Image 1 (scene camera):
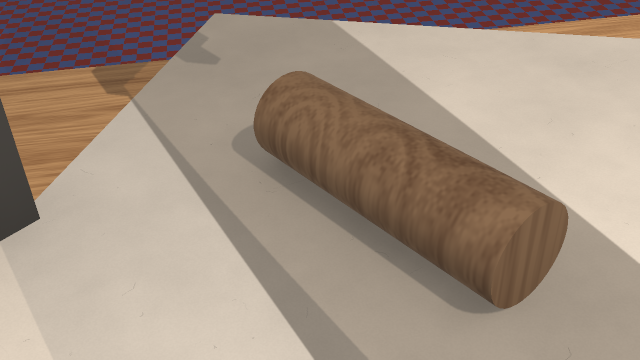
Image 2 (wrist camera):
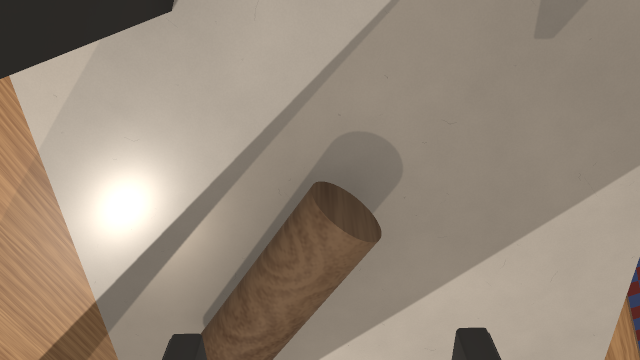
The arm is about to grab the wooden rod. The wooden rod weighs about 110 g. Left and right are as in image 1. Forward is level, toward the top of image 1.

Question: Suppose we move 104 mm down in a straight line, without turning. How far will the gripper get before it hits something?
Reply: All the way
